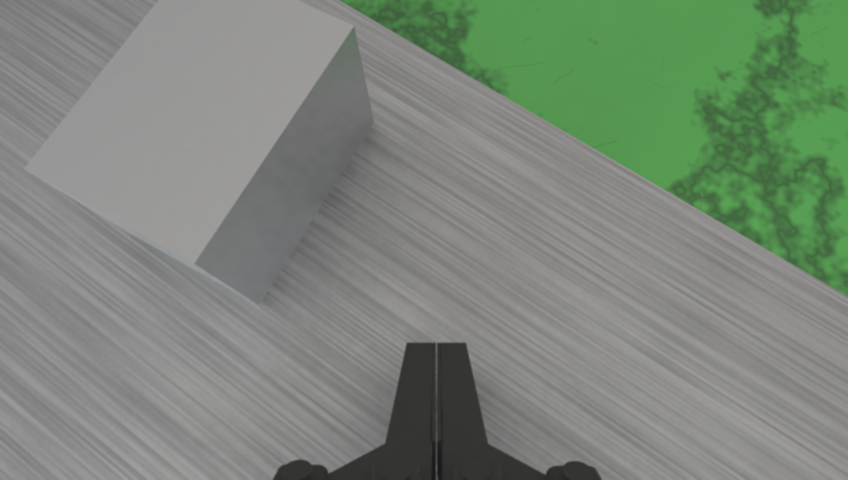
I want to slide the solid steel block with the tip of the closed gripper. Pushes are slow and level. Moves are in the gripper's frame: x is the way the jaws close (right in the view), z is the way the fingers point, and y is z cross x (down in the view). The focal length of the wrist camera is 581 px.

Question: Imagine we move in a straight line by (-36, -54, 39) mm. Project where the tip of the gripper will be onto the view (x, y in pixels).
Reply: (299, 115)

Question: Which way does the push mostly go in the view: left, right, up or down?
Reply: up

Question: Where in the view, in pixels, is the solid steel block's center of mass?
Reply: (229, 141)

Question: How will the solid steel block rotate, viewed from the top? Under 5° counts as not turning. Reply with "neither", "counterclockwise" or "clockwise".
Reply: counterclockwise

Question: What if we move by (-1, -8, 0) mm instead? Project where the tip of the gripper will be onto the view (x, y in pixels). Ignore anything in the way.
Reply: (430, 338)

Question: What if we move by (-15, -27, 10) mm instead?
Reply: (372, 244)

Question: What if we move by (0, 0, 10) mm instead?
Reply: (436, 350)

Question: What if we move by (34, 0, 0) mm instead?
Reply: (586, 372)
